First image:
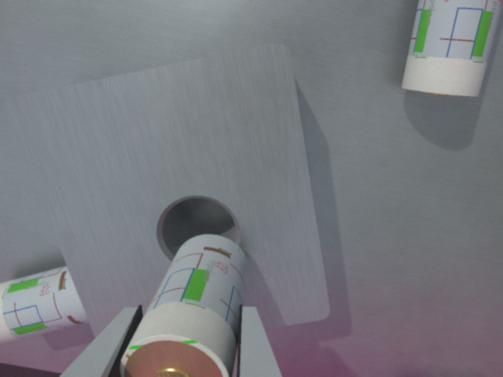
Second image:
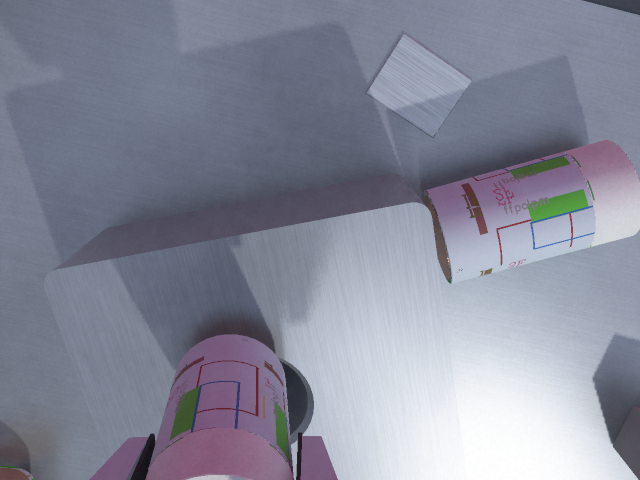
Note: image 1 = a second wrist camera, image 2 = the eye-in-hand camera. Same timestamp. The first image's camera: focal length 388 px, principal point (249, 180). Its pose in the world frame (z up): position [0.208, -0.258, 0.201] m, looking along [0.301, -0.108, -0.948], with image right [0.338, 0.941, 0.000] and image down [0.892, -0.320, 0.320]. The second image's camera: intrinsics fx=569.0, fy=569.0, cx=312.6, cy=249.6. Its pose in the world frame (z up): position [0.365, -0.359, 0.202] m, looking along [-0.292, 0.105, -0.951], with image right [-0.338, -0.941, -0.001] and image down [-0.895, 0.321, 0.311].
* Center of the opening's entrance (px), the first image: (198, 234)
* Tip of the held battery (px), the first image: (211, 267)
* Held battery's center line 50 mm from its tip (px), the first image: (183, 353)
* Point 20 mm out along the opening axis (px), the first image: (192, 257)
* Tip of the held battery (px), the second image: (230, 383)
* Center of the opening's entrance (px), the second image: (255, 405)
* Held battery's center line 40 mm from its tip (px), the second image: (221, 473)
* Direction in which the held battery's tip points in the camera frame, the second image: [-0.09, -0.30, 0.95]
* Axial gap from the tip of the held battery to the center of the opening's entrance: 7 mm
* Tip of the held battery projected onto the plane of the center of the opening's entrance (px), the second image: (233, 371)
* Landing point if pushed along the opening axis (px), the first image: (213, 258)

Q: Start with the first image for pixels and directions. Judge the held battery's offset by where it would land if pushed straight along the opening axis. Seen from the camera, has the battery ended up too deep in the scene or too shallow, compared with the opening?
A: Too deep

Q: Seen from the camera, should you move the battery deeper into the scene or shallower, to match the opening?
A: Shallower

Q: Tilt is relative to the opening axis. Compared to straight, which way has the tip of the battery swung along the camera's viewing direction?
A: Toward the camera

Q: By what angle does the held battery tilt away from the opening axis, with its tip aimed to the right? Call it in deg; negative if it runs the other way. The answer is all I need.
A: 5

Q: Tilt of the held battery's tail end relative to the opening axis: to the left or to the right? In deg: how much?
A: Left, 5°

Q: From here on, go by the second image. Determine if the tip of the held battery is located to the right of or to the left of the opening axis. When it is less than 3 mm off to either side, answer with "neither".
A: Left
